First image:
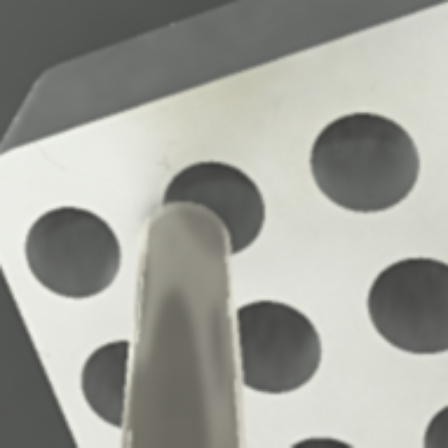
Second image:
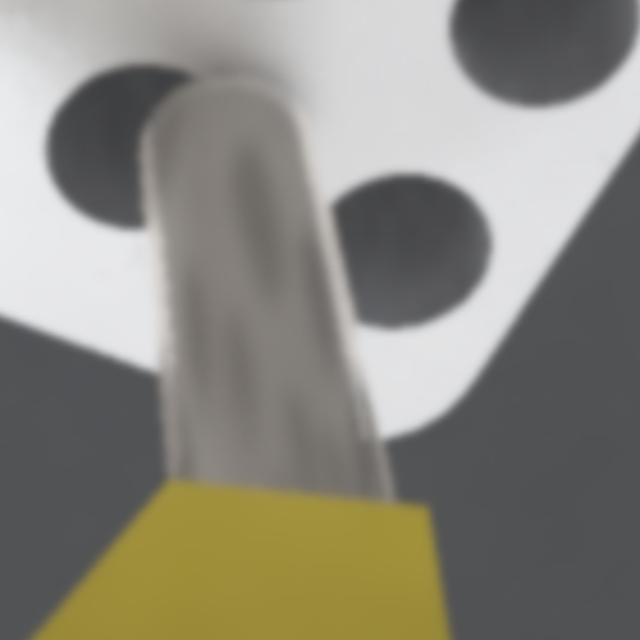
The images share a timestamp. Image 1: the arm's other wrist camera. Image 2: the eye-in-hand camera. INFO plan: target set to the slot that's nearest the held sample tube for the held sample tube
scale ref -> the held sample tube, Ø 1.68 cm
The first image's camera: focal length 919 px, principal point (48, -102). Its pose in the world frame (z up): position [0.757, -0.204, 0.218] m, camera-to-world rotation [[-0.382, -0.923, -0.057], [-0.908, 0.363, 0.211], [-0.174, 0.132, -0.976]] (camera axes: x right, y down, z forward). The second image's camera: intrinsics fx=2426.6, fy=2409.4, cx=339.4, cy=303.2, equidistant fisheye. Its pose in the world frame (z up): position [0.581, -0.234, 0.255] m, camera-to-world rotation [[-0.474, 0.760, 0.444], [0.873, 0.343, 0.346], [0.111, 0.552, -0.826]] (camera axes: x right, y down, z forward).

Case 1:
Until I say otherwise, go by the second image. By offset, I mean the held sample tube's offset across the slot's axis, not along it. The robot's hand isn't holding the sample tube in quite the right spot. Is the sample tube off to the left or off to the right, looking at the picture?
It's off to the right.

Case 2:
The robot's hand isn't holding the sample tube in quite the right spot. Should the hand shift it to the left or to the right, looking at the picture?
It should shift it to the left.

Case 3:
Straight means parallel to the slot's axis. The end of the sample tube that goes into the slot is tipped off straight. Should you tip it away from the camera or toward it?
toward

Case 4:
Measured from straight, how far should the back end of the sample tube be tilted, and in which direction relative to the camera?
2°, away from the camera
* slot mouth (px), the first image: (213, 209)
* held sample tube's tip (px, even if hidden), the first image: (184, 240)
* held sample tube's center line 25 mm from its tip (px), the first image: (184, 321)
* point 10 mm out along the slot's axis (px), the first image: (213, 235)
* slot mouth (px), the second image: (141, 149)
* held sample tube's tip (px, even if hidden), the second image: (227, 146)
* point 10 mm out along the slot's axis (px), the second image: (146, 202)
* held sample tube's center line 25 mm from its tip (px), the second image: (247, 278)
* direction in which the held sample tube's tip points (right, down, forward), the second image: [-0.11, -0.52, 0.85]
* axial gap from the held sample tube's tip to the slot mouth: 0.4 mm
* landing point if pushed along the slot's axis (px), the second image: (226, 144)
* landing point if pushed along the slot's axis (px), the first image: (184, 239)
